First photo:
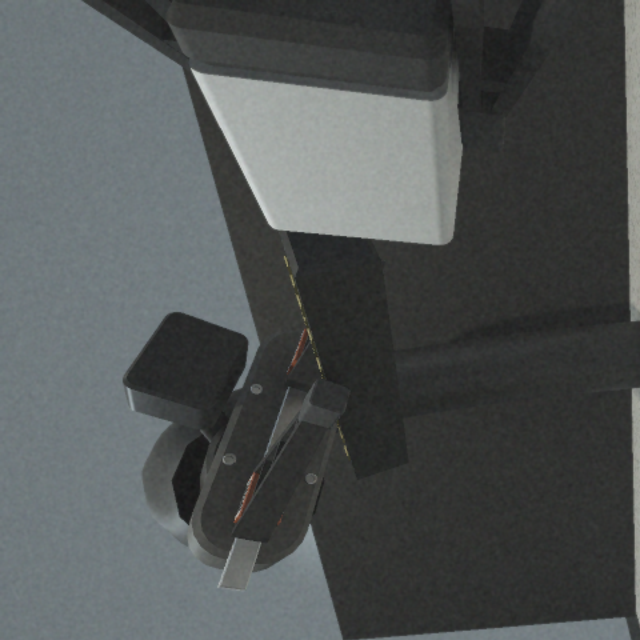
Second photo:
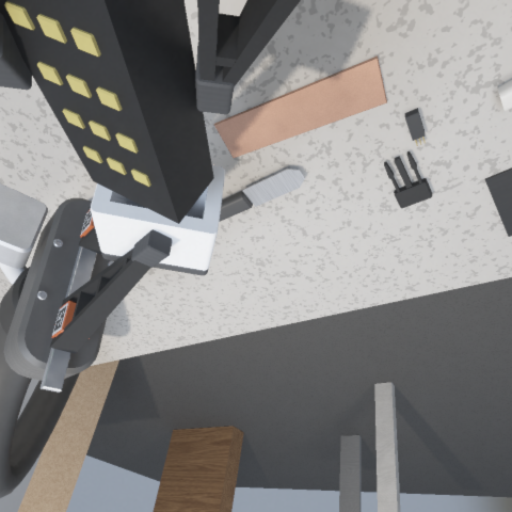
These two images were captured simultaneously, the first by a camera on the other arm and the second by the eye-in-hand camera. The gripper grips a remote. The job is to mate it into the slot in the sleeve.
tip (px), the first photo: (321, 223)
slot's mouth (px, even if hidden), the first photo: (378, 147)
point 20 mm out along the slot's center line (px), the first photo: (392, 218)
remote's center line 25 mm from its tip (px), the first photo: (339, 300)
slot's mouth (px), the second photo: (161, 187)
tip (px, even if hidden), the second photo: (154, 182)
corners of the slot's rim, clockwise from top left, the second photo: (121, 157), (209, 175), (203, 219), (109, 201)
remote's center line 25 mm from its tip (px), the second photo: (129, 117)
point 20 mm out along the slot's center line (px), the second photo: (162, 150)
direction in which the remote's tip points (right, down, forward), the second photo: [0.05, 0.37, 0.93]
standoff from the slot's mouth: 24 mm
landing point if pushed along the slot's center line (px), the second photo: (154, 225)
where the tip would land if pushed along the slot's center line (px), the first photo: (289, 136)

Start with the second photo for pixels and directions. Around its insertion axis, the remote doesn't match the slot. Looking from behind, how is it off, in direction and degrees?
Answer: Clockwise by 26°

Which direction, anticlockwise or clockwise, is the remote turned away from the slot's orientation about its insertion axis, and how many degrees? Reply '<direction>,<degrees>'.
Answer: clockwise,26

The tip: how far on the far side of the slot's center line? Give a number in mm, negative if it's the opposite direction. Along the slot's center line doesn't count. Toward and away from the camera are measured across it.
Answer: -17

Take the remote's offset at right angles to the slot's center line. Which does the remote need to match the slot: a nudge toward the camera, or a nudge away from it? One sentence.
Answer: It needs a nudge away from the camera.

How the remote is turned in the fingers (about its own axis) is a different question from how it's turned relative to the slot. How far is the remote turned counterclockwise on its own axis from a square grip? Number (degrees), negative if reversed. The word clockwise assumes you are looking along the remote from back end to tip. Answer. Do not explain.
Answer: -29

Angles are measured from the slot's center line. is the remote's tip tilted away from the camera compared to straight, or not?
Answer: no

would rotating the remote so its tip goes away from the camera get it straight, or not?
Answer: yes

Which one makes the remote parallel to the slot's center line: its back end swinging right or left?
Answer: right

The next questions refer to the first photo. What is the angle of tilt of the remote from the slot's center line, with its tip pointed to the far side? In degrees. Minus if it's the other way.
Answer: 13

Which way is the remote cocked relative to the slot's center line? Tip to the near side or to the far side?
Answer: far side
